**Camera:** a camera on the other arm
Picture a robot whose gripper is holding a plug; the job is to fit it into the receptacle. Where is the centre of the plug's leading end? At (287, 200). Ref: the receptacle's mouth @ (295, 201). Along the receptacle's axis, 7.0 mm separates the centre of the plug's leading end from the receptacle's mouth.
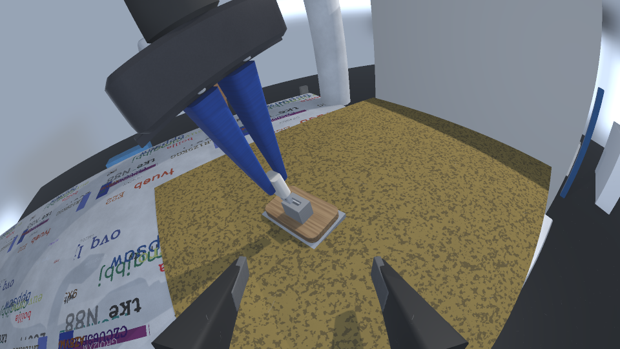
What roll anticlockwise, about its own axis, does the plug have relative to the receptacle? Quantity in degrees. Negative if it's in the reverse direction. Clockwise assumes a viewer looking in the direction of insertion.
+2
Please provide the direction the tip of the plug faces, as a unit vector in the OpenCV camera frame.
[0.29, 0.65, 0.70]
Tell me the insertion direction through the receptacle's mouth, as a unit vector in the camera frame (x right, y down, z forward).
[0.20, 0.74, 0.64]
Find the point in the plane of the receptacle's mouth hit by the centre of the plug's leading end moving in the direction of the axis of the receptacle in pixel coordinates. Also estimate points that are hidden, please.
(289, 205)
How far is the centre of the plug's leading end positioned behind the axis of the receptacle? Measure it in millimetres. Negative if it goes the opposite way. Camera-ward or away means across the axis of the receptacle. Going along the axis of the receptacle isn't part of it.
-1.9
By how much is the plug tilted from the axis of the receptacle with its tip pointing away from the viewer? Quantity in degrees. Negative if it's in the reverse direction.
+4
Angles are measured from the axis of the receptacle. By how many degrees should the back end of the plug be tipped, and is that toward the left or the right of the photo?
7°, toward the right.
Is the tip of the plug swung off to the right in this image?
Yes.
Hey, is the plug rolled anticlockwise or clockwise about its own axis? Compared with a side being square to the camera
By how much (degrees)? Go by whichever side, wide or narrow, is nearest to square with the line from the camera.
Anticlockwise, 24 degrees
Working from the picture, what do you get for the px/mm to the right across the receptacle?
1.0
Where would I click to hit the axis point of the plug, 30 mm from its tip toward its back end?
(274, 180)
